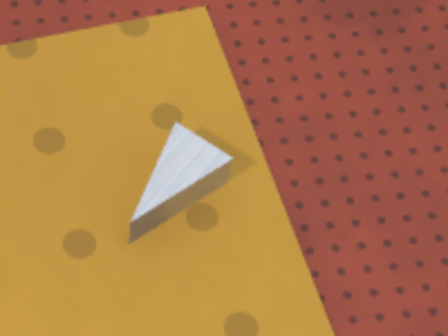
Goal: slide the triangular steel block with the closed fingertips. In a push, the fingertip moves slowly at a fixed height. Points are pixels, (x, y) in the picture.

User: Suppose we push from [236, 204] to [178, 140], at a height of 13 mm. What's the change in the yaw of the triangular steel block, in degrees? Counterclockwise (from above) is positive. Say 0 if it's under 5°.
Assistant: 58
